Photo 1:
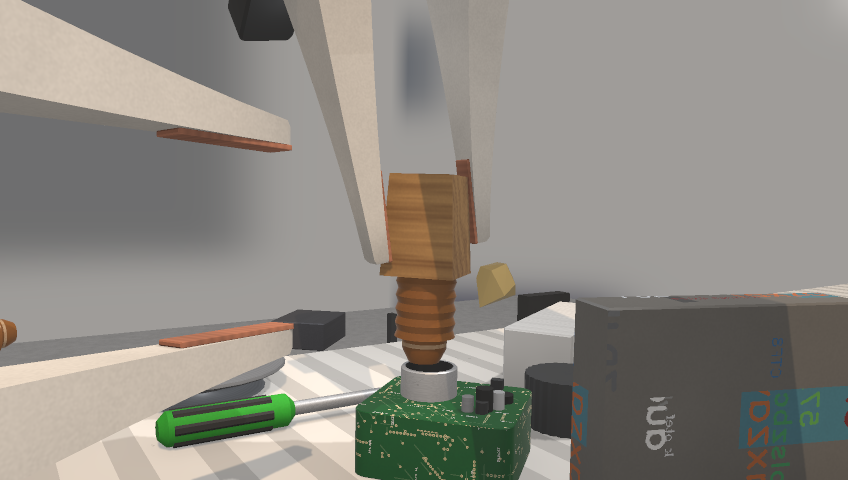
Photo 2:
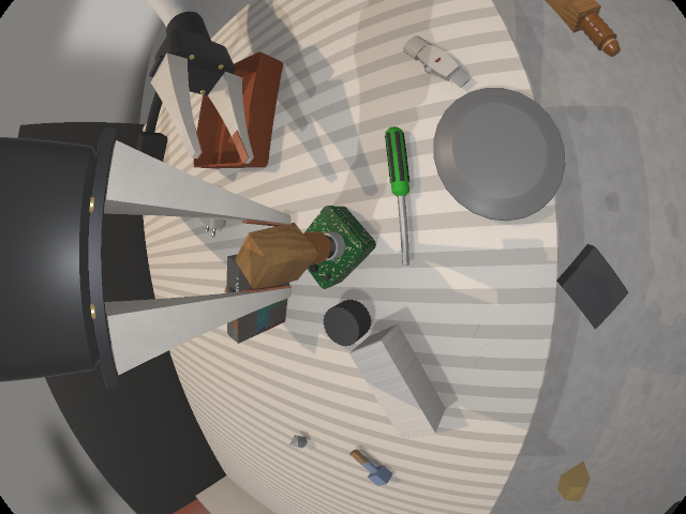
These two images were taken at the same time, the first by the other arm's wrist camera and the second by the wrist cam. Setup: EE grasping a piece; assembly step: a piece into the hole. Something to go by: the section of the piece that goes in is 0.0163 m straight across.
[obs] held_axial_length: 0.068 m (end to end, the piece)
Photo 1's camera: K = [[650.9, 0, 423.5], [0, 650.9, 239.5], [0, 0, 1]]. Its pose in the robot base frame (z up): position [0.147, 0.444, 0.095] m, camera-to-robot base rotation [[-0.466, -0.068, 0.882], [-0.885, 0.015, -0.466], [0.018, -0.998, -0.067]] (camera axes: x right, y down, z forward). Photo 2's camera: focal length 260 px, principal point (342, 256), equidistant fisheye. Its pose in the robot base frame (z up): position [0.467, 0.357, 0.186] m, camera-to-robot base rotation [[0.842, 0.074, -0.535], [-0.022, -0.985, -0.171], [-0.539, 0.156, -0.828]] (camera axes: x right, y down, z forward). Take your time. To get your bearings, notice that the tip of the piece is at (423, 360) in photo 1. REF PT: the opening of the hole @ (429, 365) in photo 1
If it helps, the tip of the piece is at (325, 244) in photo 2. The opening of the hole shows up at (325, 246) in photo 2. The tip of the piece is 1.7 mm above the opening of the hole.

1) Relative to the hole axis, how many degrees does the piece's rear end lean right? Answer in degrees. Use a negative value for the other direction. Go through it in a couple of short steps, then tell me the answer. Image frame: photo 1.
Leading end at (423, 360)
50 mm back along its center line: (428, 224)
If it were straight, that would be at (426, 224)
The difference has a component of 2.1 px right
At about 2.77 px/mm, that's 2.1 / 2.77 = 0.8 mm
Its rear end leans asin(0.8 / 50) = 1° that way, so its leading end points left
=> 1
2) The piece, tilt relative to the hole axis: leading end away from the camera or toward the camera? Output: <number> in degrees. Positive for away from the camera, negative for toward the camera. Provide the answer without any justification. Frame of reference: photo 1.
0
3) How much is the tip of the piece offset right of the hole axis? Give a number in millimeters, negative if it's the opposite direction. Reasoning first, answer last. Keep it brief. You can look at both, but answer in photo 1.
Leading end at (423, 360), hole at (429, 365)
Gap along the axis ≈ 1.7 mm
Pushed straight in, it lands at (423, 365)
Its miss has a component of 5.6 px left
Scale that way ≈ 2.73 px/mm
Offset = 5.6 / 2.73 = 2.1 mm
=> -2.1
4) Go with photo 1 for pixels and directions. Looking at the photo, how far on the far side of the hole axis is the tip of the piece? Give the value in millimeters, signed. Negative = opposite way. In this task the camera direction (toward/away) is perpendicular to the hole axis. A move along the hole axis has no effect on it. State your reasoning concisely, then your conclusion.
Photo 1: leading end at (423, 360), hole at (429, 365)
Photo 2: leading end at (325, 244), hole at (325, 246)
Let g be the gap along the axis, d the offset away from photo 1's camera, and s the offset to the right in photo 1
s ≈ -2.1 mm
In photo 1 it looks 1.7 mm out along the axis: 0.97 g + 0.26 d = 1.7
In photo 2 it looks -0.2 mm out along the axis: 0.61 g - 0.6 d + 0.52 s = -0.2
Solving: g = 1.7 mm, d = 0.2 mm
=> 0.2
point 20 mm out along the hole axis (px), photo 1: (430, 311)
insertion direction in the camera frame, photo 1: [-0.02, 1.00, 0.07]
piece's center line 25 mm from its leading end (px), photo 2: (303, 250)
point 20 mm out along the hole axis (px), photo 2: (308, 250)
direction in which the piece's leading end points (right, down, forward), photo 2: [0.54, -0.17, 0.82]
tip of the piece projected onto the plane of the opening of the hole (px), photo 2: (326, 244)
